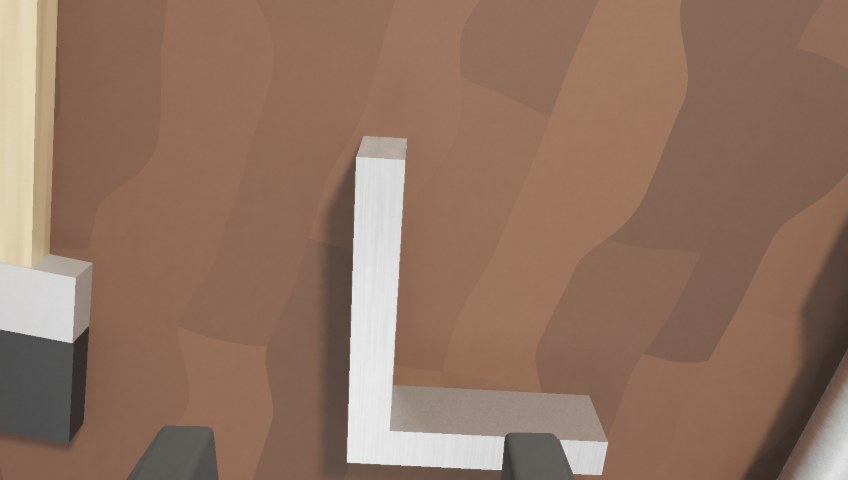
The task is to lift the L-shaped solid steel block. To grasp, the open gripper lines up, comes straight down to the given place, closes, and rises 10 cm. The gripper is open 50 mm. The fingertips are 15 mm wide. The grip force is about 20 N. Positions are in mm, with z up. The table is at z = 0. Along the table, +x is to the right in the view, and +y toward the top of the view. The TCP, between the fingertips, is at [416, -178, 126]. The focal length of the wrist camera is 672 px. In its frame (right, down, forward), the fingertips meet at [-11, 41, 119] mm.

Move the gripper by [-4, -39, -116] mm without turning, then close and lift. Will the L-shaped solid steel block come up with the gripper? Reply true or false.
true
